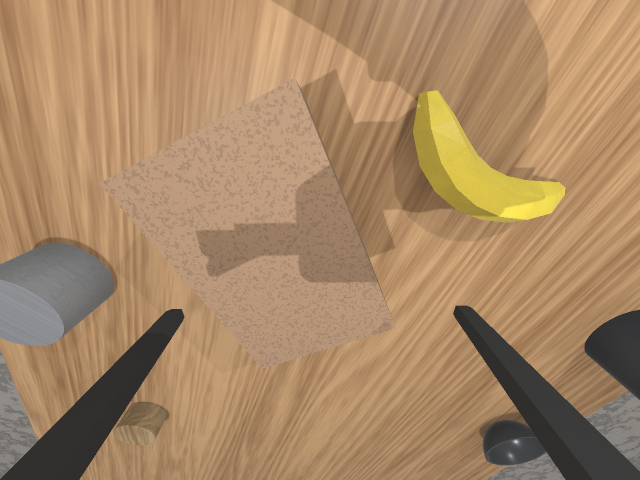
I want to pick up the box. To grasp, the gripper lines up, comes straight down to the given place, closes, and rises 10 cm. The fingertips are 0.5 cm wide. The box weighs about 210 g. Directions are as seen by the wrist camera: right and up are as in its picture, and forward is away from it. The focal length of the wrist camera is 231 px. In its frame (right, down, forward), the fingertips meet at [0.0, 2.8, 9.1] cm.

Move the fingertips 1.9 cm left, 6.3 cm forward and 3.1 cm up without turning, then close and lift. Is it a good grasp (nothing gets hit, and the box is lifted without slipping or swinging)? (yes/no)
yes

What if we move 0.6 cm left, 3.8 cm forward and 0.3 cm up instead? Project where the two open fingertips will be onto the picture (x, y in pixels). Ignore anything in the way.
[213, 285] and [404, 282]

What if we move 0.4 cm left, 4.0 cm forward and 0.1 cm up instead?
[218, 288] and [407, 286]

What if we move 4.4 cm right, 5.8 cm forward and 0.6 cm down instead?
[305, 293] and [471, 291]

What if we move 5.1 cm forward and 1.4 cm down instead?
[232, 309] and [406, 306]
